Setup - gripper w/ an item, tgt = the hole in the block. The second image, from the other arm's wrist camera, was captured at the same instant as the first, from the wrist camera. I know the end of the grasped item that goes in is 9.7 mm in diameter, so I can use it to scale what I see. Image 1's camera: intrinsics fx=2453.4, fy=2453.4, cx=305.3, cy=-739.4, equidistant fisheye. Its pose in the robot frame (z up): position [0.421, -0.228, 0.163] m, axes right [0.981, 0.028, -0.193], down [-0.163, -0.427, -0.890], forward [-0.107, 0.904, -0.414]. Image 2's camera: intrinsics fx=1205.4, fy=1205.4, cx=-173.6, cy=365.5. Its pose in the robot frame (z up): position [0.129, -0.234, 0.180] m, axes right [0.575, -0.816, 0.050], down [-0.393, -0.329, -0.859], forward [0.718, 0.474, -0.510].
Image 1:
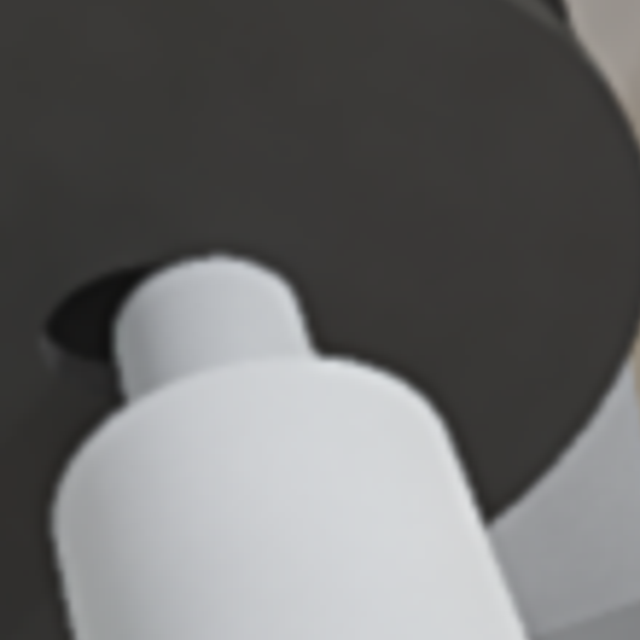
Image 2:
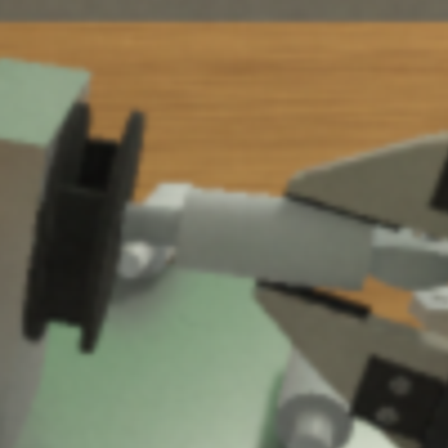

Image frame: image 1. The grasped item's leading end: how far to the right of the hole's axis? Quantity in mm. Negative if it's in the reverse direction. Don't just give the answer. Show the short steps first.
Tip at (205, 324), hole at (139, 333)
Gap along the axis ≈ 0.5 mm
Pushed straight in, it lands at (203, 318)
Its miss has a component of 65.7 px right
Scale that way ≈ 18.94 px/mm
Offset = 65.7 / 18.94 = 3.5 mm
Answer: 3.5

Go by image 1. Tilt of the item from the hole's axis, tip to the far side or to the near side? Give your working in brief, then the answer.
Tip at (205, 324)
20 mm back along its center line: (284, 599)
If it were straight, that would be at (290, 616)
The difference has a component of 17.6 px to the near side
At about 11.86 px/mm, that's 17.6 / 11.86 = 1.5 mm
Its back end leans asin(1.5 / 20) = 4° that way, so its tip points to the far side
Answer: far side
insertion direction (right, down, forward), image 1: [-0.23, -0.37, 0.90]
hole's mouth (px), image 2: (120, 226)
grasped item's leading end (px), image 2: (124, 222)
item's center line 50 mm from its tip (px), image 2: (345, 247)
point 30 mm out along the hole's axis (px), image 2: (249, 249)
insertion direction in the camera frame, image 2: [-0.94, -0.22, 0.27]
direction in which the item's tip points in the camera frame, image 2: [-0.94, -0.15, 0.31]
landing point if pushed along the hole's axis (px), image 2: (122, 222)

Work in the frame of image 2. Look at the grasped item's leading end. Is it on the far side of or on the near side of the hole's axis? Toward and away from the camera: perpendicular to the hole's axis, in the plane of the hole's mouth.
far side

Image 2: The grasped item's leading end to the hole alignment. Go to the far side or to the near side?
near side
